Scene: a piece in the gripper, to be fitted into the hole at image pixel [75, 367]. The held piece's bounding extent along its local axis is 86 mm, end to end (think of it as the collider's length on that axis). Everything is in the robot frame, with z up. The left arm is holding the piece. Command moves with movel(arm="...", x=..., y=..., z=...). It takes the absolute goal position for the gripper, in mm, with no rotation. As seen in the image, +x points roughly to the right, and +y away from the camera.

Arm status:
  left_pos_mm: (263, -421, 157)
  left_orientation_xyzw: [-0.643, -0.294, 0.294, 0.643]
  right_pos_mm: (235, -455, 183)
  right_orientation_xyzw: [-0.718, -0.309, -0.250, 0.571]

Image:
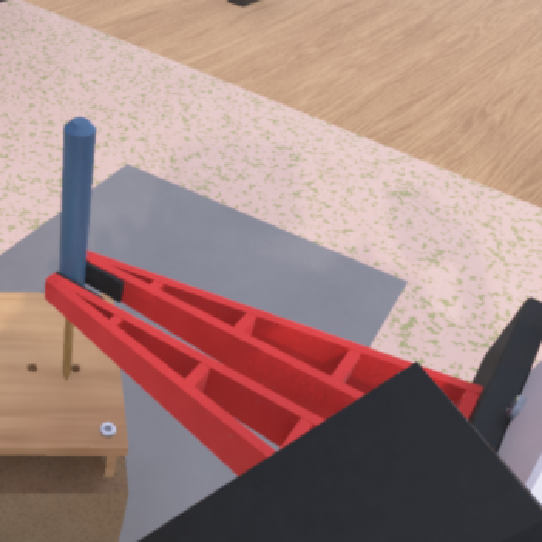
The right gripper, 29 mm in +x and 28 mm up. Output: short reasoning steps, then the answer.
Now at (235, -455, 183)
Move by (29, 0, 28)
x: 235 + 29 = 264
y: -455 + 0 = -455
z: 183 + 28 = 211
=> movel(arm="right", x=264, y=-455, z=211)
